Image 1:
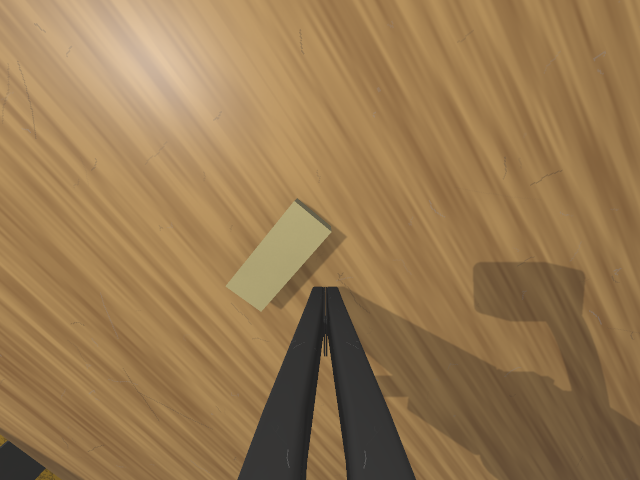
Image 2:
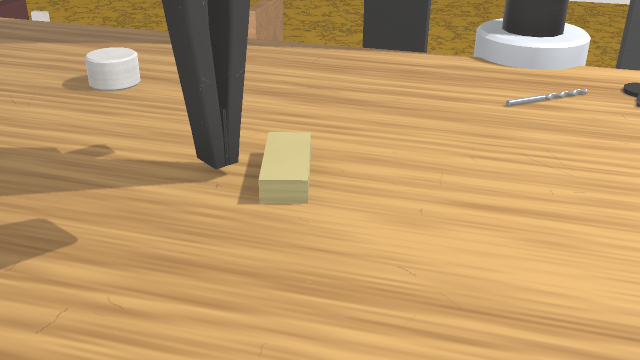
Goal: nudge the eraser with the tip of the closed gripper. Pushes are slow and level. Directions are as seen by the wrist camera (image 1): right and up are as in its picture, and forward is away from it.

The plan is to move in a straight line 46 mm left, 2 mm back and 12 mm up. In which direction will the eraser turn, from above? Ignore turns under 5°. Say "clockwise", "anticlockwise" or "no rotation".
clockwise

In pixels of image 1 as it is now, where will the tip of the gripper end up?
(240, 282)

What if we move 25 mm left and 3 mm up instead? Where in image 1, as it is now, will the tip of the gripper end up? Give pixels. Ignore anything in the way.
(280, 297)
